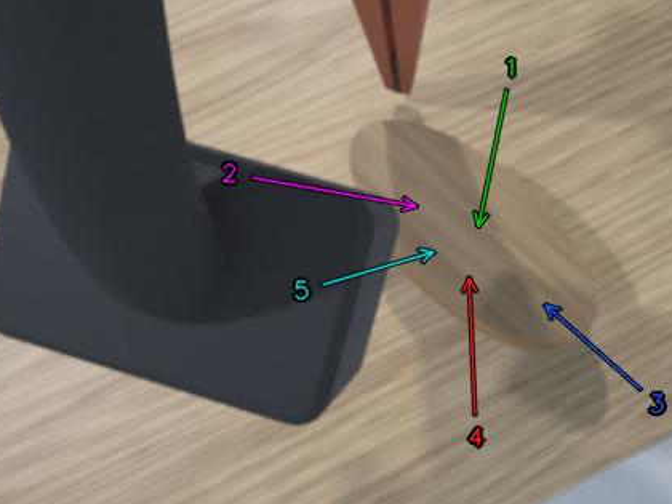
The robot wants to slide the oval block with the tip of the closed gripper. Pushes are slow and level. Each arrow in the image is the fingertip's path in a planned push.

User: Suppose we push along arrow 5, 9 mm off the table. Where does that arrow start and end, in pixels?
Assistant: From [322, 284] to [433, 252]

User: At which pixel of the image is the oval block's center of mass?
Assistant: [468, 238]

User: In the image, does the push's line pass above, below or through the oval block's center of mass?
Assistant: Through it

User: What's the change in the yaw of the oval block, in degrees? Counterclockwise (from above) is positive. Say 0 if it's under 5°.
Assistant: 0
